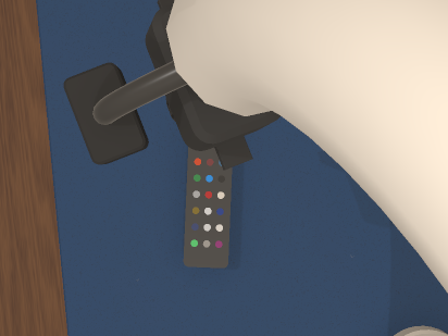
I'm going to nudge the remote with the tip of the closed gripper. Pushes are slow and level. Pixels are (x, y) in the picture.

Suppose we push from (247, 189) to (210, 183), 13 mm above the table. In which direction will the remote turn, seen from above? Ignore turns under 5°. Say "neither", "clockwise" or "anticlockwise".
neither

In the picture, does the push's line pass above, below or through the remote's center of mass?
Through it

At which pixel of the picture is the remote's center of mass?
(209, 182)

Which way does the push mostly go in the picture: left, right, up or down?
left
